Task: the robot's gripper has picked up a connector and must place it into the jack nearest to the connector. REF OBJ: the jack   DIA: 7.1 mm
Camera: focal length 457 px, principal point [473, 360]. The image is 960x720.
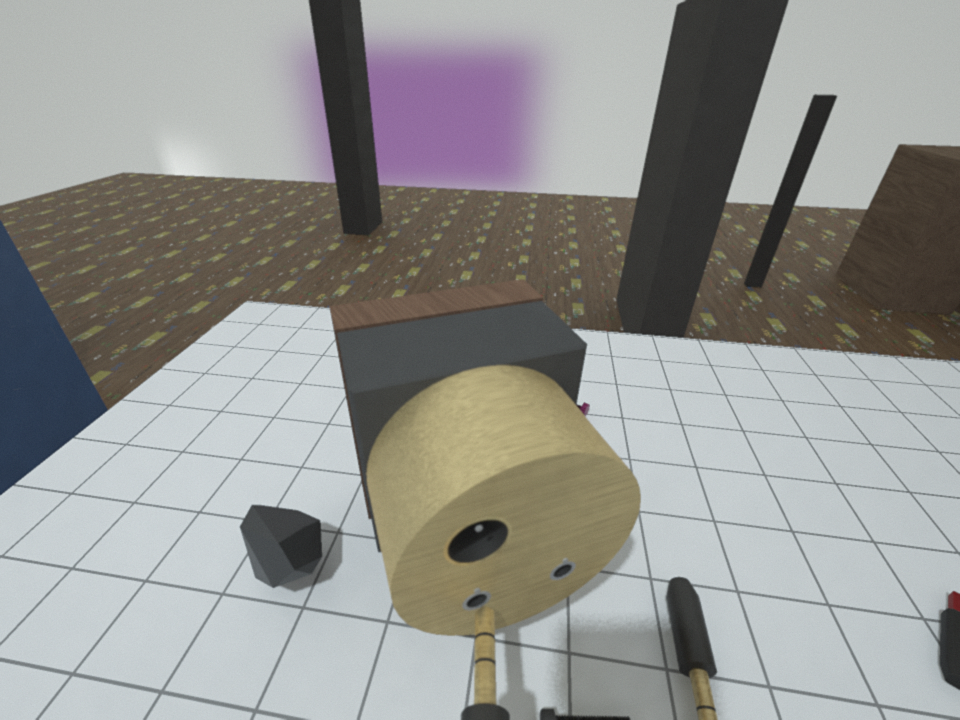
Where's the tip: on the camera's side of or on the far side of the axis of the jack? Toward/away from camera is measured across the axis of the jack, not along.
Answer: Far side

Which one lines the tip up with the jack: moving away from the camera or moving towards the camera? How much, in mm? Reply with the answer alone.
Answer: Towards, 4.2 mm

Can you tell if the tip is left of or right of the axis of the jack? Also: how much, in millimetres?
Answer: Right, 1.3 mm

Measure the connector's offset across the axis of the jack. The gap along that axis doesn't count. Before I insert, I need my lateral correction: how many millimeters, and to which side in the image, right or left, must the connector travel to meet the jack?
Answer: 1.3 mm, left

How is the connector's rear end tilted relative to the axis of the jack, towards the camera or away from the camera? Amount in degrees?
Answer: Towards, 11.0°

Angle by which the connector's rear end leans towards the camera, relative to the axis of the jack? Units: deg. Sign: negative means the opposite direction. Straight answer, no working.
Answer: 11.0

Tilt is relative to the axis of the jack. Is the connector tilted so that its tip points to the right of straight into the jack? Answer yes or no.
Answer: yes

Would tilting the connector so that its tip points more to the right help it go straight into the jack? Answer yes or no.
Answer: no
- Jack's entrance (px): [476, 600]
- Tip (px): [484, 610]
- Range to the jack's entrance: 16.8 cm
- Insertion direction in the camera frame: [-0.33, -0.53, 0.78]
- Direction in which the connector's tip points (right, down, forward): [0.02, -0.46, 0.89]
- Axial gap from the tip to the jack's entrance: 2.1 mm
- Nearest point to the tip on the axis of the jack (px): [478, 606]
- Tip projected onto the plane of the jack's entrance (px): [482, 604]
